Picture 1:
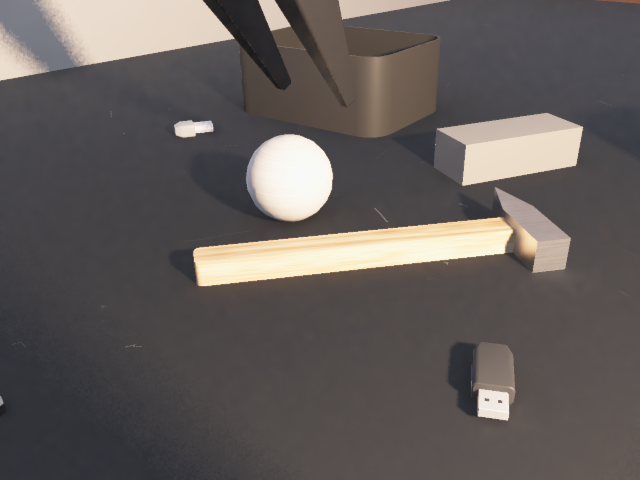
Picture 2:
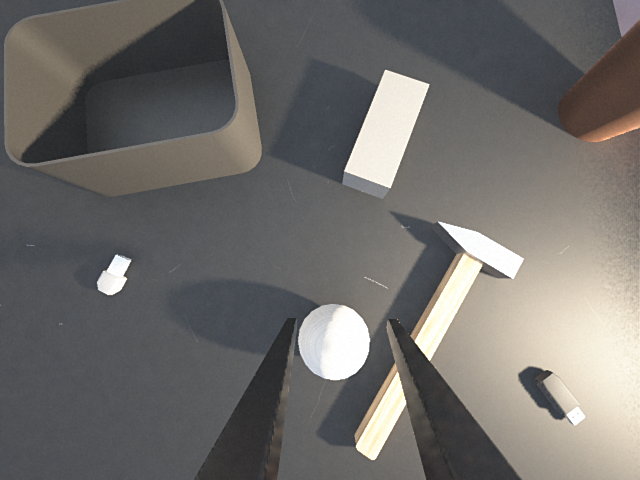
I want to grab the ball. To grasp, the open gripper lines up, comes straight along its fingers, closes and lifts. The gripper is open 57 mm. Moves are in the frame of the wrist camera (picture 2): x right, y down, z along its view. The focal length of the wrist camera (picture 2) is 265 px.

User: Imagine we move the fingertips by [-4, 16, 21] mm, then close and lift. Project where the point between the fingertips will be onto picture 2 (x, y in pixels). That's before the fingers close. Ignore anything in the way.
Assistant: [333, 335]

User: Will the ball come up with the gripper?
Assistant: No
